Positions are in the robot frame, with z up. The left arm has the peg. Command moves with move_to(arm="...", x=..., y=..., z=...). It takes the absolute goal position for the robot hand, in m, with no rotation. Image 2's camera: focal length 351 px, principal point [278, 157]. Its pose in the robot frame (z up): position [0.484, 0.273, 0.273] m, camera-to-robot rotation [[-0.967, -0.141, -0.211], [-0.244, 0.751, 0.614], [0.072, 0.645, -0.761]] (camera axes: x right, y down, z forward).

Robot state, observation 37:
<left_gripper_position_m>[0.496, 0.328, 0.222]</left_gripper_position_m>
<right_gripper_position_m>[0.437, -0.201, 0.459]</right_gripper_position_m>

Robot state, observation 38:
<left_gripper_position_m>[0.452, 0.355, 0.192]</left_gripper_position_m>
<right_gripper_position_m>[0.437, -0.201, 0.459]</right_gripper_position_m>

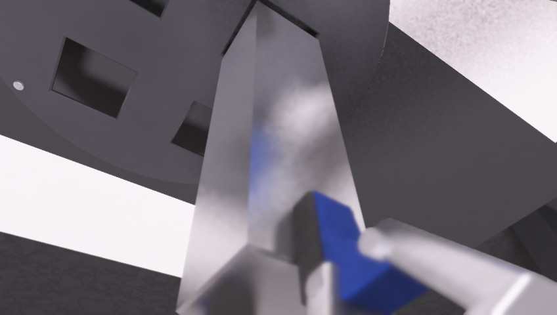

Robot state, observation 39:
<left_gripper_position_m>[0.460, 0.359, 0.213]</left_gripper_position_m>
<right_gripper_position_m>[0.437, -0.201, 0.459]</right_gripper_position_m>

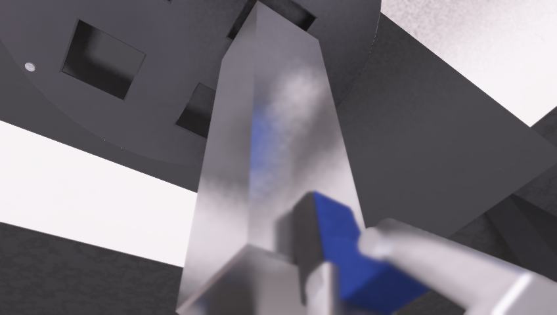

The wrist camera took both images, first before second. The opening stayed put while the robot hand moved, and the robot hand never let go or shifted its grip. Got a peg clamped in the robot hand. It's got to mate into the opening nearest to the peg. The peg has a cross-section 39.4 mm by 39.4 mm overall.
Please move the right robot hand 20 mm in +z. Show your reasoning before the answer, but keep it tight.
Now at [0.437, -0.201, 0.459]
Move by [0.000, 0.000, 0.020]
x: 0.437 + 0.000 = 0.437
y: -0.201 + 0.000 = -0.201
z: 0.459 + 0.020 = 0.479
=> move_to(arm="right", x=0.437, y=-0.201, z=0.479)
